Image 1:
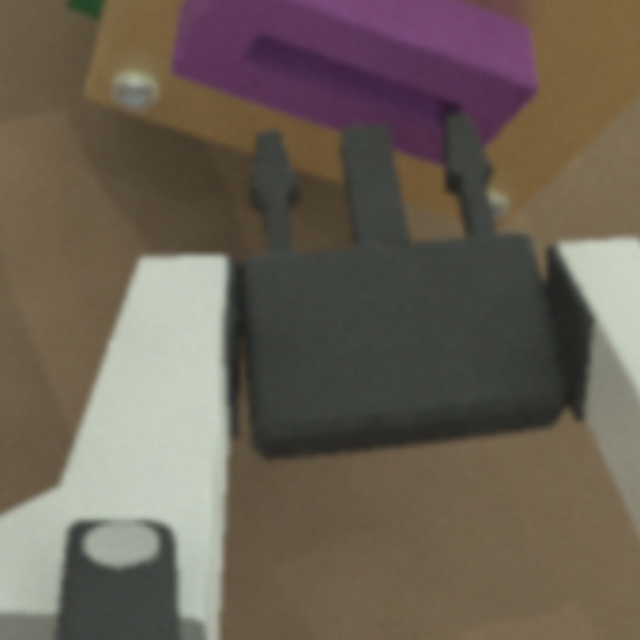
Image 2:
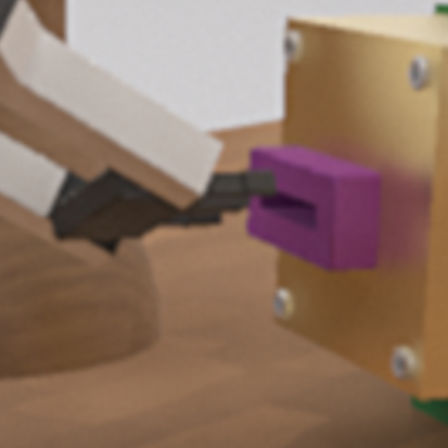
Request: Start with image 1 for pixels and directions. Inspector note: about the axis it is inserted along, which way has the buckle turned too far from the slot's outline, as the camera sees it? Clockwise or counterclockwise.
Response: counterclockwise

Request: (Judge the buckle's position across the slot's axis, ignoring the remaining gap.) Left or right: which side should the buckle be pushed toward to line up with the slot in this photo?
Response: left

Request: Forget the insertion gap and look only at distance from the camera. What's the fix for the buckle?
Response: Move it away from the camera.

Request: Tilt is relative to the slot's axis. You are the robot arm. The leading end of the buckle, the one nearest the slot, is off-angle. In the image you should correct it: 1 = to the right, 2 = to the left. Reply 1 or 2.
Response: 1

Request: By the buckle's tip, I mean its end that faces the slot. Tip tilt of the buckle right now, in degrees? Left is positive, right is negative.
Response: +8°

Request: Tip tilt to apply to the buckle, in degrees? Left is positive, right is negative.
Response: -8°
